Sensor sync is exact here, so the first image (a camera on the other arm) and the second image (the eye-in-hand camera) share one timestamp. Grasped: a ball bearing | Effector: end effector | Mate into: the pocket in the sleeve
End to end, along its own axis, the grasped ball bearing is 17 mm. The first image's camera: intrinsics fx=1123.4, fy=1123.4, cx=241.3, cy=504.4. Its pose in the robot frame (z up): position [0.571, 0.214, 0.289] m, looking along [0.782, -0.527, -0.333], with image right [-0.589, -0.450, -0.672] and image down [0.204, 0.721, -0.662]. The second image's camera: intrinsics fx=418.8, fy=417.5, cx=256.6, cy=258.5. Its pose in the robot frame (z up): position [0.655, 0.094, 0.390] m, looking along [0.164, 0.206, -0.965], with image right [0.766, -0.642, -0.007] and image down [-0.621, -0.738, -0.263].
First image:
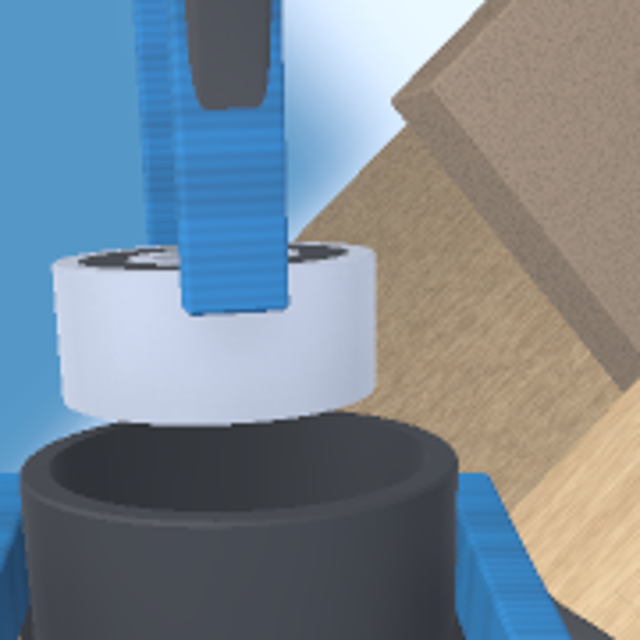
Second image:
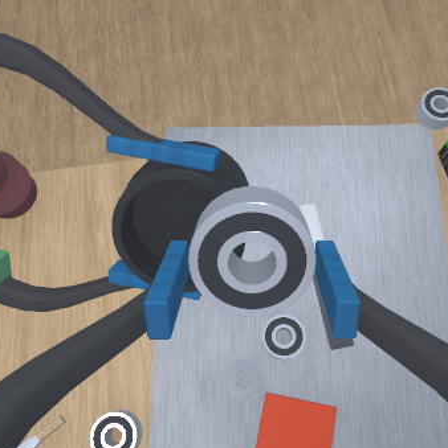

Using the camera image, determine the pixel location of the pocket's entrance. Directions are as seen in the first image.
[238, 454]
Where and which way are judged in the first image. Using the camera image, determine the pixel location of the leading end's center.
[219, 388]
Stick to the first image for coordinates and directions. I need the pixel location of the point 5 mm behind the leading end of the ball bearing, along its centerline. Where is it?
[217, 349]
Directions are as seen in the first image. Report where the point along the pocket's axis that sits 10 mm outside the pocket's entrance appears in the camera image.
[234, 361]
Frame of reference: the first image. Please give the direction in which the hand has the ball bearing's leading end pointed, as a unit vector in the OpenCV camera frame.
[0.04, 0.95, 0.30]
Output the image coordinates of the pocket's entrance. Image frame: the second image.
[179, 235]
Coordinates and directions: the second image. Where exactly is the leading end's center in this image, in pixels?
[252, 242]
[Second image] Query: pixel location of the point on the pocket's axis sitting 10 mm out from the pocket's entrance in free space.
[174, 247]
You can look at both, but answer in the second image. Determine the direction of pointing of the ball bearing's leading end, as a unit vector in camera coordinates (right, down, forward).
[-0.01, -0.43, 0.90]
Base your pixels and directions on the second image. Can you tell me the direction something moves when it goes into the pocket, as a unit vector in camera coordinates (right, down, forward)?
[-0.01, -0.43, 0.90]
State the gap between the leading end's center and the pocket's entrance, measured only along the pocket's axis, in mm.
2 mm
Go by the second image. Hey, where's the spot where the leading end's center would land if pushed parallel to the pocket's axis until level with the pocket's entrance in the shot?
[252, 239]
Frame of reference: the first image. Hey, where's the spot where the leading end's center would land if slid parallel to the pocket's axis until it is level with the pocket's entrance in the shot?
[219, 404]
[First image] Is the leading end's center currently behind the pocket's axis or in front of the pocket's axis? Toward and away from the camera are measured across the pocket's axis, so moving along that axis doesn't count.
behind
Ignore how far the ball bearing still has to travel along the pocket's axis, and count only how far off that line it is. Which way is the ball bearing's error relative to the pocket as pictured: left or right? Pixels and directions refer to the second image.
Right
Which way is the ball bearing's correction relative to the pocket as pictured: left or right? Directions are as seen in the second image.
Left
